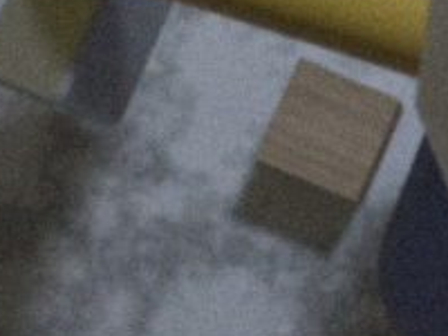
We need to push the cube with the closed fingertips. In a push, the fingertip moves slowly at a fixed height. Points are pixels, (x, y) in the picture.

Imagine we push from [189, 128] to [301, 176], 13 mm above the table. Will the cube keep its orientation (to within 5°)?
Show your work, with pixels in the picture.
In the picture, it goes mostly right.
The center of mass is at [331, 133].
The push's line passes below the center of mass.
Pushing right, below the center of mass, turns it counterclockwise.
Answer: No.
